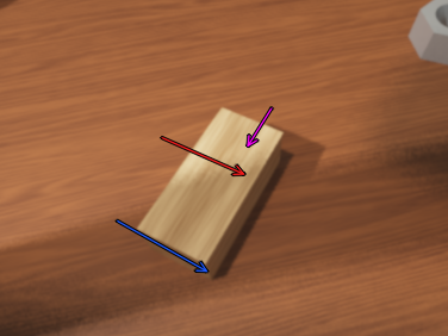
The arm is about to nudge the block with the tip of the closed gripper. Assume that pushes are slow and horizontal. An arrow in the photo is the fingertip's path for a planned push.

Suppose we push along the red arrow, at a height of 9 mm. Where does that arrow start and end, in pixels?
From (161, 137) to (243, 173)

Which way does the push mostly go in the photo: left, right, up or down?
right

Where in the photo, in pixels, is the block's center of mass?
(216, 191)

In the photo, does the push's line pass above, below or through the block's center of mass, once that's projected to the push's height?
Above it

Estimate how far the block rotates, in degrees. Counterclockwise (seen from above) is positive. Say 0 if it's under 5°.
-45
